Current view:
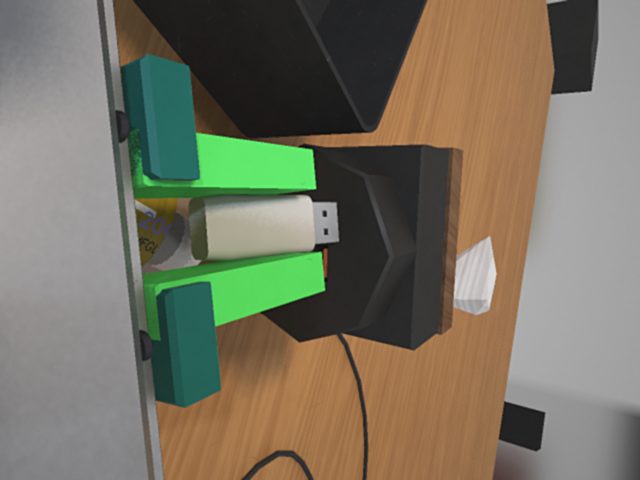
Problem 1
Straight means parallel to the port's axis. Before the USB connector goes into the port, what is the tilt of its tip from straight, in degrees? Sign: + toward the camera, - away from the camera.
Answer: +9°
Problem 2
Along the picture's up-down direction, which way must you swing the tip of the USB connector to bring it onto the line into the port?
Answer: Upward
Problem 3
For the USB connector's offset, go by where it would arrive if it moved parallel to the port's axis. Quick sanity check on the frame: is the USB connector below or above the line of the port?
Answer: Above
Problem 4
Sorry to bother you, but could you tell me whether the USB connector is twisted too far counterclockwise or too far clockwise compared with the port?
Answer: Counterclockwise
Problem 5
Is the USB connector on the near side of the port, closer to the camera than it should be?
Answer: Yes
